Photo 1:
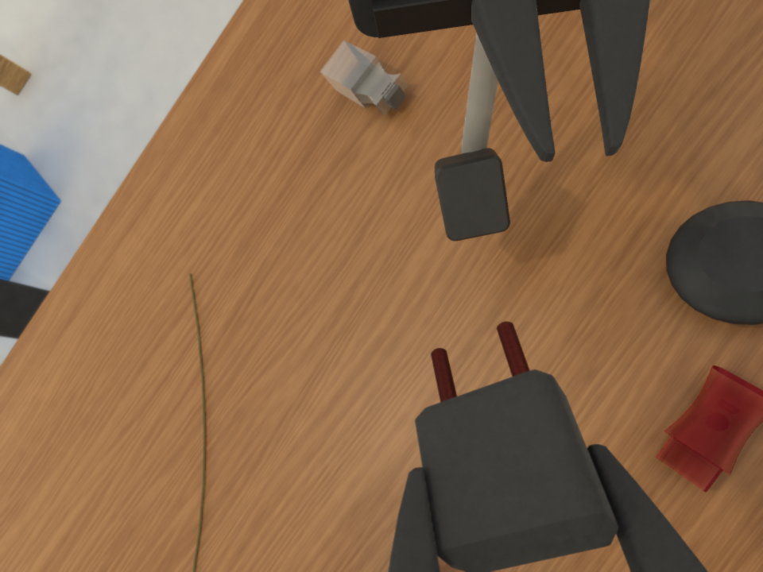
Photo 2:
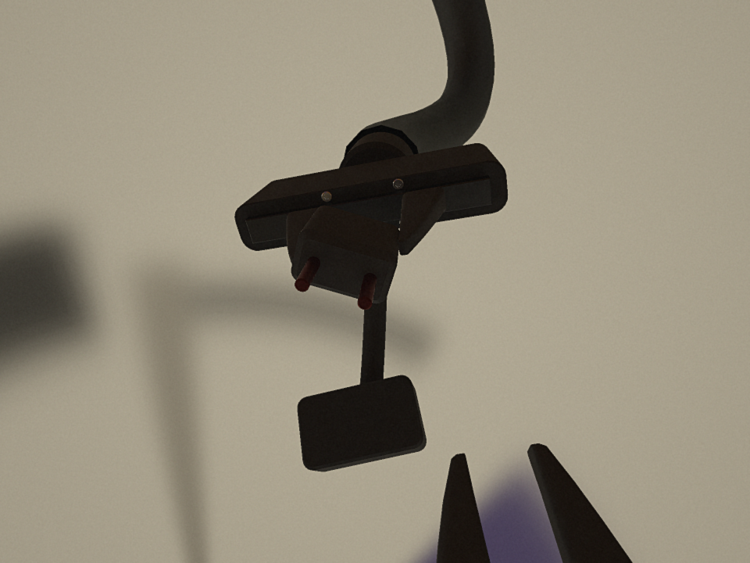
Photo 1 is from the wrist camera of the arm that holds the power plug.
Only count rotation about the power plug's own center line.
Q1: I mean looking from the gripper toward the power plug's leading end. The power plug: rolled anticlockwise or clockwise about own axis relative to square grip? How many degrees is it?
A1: Anticlockwise, 26.6°

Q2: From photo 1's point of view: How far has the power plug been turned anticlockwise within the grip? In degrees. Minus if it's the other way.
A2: +26.6

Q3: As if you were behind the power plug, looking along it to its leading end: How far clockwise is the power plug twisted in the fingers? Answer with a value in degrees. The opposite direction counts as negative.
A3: -26.6
